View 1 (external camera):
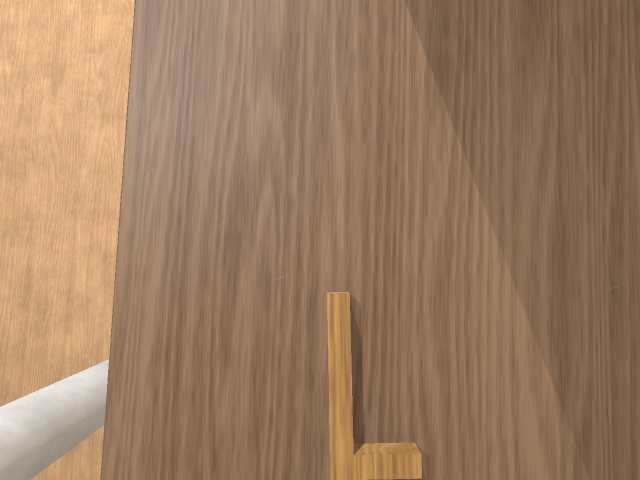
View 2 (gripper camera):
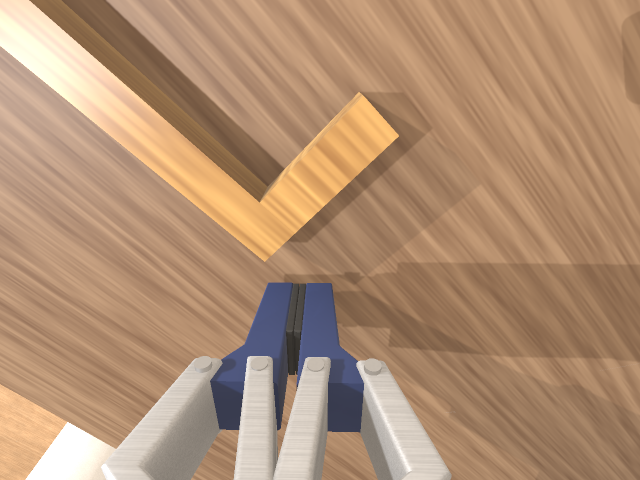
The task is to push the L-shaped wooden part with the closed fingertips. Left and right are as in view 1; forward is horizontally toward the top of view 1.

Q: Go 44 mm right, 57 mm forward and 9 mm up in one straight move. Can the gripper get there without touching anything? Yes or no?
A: No
